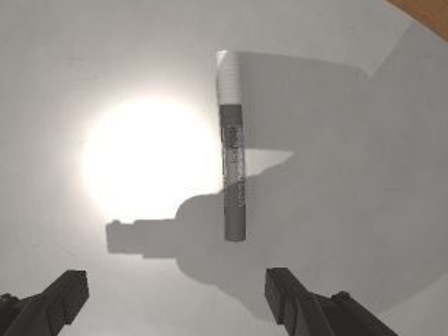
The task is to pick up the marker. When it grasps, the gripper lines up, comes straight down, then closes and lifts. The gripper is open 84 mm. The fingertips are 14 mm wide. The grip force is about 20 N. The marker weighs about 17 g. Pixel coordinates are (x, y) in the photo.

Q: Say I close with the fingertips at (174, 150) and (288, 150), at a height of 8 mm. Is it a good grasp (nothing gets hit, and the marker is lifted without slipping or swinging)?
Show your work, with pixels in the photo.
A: Way in: clear.
The fingers overlap it by 8 mm from their tips.
Width at the pads: 15 mm
Once gripped, the pads press on it about 5° from head-on.
Weight: about 17 g
Center of mass: (232, 145), 3 mm horizontally from the middle of where it's gripped
The pads can hold that.
Answer: Yes.
